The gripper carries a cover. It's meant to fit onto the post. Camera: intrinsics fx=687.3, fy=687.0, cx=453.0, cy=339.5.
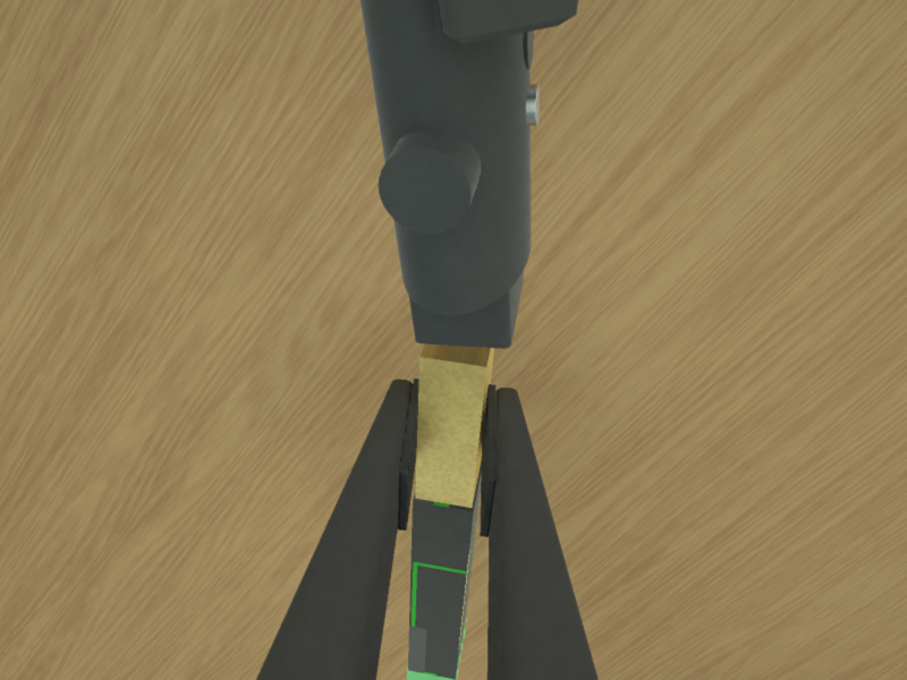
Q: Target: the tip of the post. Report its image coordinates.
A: [461, 333]
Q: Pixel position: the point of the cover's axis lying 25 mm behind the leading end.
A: [464, 204]
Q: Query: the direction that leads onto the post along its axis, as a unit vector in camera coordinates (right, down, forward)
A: [-0.05, 0.80, 0.59]
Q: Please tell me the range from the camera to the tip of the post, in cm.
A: 15.3 cm
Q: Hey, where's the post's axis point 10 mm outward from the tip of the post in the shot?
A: [463, 296]
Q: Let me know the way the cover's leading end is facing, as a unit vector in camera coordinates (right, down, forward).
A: [0.08, 0.77, 0.63]
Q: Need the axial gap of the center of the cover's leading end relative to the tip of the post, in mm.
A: 7.3
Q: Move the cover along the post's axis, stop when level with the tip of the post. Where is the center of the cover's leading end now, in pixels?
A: [469, 335]
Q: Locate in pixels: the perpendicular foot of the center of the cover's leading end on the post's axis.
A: [463, 306]
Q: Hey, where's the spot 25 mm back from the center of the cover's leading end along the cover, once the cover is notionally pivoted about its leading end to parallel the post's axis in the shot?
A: [481, 201]
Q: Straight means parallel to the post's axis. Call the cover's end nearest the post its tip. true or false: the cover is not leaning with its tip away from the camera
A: false
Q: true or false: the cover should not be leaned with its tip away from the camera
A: true
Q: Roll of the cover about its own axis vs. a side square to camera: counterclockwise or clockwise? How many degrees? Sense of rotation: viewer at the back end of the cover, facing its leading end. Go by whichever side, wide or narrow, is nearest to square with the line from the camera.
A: 12° clockwise
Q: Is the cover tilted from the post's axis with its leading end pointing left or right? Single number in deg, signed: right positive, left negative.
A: 7
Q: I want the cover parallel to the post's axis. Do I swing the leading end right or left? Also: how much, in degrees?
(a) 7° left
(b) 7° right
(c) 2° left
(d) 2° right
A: a
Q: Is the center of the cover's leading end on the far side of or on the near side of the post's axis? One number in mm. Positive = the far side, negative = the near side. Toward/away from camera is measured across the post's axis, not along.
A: -0.4
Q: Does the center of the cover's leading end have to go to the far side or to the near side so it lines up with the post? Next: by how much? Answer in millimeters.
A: 0.4 mm to the far side
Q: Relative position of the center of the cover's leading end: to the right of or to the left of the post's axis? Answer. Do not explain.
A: right
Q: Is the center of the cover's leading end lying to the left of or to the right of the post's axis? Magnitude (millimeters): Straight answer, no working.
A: 2.0 mm right
